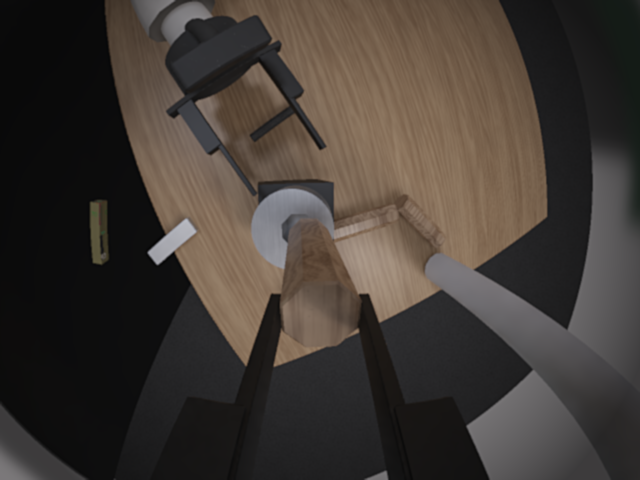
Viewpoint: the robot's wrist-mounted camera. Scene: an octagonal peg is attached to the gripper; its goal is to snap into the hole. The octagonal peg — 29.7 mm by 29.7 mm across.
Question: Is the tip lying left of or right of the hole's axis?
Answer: Right

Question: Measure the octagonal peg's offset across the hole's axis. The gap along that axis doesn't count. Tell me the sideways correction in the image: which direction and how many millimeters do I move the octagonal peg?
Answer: Left, 10.3 mm
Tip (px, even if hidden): (308, 236)
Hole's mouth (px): (299, 231)
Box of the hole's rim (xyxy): [281, 213, 316, 247]
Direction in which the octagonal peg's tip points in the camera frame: [-0.08, -0.28, 0.96]

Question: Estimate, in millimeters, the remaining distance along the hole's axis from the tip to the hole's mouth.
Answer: Unclear at this size: roughly 22 to 46 mm. A closer look would settle it.
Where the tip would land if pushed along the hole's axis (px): (310, 227)
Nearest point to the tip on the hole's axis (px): (295, 241)
